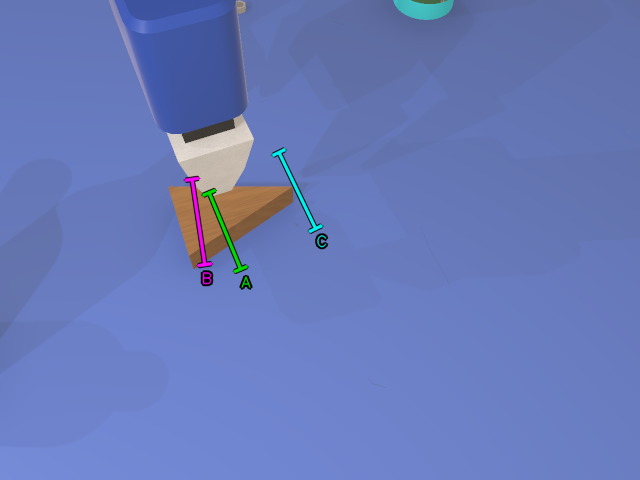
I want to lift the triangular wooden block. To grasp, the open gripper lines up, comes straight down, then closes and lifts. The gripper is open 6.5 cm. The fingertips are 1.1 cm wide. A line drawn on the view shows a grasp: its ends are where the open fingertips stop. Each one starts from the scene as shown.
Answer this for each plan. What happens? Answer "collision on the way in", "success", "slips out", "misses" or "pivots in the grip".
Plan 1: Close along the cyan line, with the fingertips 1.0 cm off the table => success
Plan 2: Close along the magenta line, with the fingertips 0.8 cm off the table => success
